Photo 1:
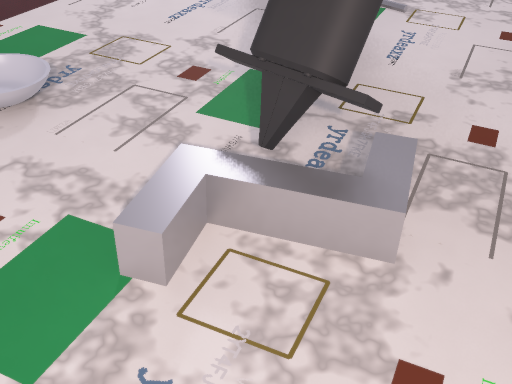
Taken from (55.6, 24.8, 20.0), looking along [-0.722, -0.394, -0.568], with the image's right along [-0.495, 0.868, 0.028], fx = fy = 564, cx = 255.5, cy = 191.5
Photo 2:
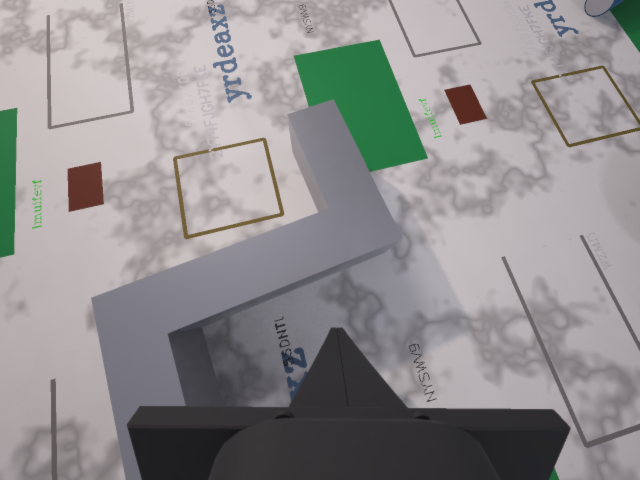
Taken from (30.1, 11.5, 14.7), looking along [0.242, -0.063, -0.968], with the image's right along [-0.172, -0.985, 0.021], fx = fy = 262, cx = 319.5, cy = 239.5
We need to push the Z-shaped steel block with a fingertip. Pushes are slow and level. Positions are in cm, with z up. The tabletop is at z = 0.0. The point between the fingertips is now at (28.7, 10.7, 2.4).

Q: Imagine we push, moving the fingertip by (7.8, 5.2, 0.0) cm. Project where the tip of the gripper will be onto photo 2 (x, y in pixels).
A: (206, 192)

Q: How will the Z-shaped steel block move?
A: It slides, and turns counterclockwise by about 35° (seen from above).
